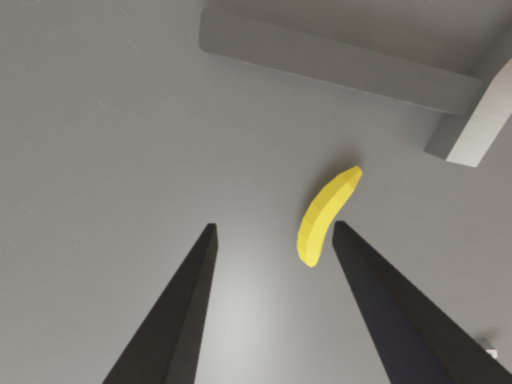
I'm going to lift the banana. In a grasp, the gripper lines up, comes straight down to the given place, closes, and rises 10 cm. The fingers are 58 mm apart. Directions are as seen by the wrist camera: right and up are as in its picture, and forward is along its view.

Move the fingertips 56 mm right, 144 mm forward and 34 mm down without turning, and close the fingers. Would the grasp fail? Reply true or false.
false
